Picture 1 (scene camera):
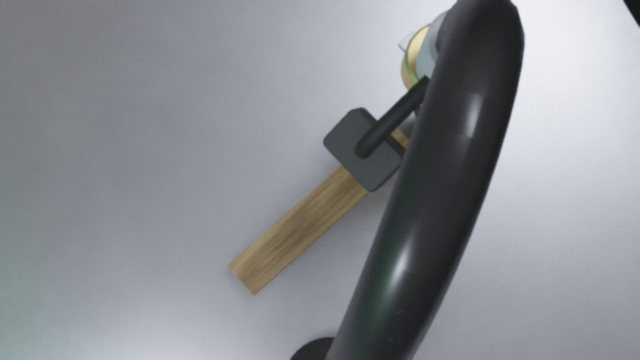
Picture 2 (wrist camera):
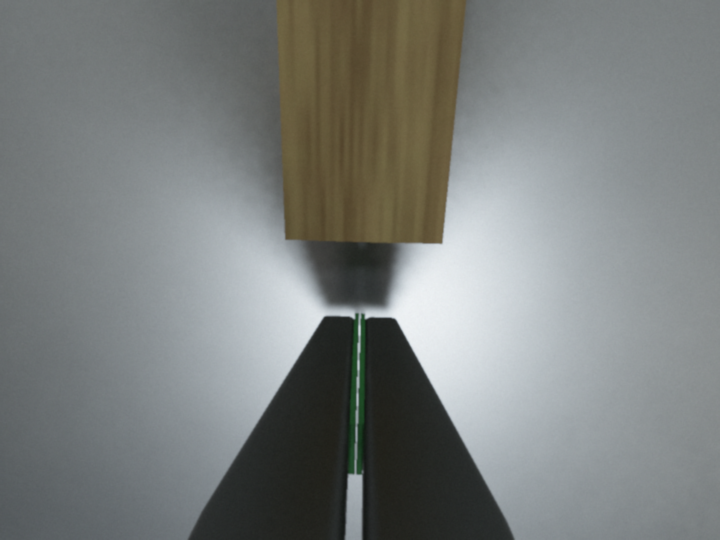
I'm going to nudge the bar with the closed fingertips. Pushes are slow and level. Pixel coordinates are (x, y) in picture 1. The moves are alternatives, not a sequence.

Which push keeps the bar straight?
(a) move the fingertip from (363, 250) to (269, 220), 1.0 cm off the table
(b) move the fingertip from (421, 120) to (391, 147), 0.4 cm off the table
(b)

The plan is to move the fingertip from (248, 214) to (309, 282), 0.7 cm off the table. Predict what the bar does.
It slides, and turns counterclockwise by about 35° (seen from above).

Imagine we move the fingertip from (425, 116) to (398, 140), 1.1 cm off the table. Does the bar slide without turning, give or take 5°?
Yes.

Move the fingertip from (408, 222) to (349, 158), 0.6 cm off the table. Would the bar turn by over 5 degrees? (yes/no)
yes

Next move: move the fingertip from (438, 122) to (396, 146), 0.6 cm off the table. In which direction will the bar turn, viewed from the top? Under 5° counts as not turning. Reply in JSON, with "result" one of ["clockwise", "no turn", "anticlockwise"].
{"result": "no turn"}

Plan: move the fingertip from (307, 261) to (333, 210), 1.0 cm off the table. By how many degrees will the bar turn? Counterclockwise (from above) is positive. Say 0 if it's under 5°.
0
